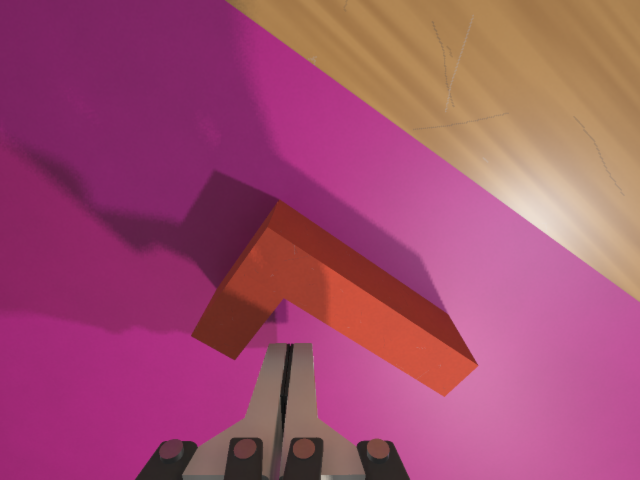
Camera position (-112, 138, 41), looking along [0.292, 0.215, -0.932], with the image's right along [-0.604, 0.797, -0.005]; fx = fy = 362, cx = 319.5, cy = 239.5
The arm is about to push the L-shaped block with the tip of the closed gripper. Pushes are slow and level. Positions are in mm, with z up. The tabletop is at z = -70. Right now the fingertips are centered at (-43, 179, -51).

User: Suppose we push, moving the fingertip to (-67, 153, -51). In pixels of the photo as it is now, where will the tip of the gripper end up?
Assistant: (268, 271)

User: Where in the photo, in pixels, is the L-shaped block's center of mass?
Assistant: (330, 294)

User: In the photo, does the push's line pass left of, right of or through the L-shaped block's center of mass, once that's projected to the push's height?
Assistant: Left of it

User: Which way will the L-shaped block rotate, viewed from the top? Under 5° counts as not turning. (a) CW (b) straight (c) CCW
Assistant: a

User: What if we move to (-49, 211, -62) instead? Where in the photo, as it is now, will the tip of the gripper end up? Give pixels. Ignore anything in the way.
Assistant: (377, 381)

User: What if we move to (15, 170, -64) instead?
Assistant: (192, 430)
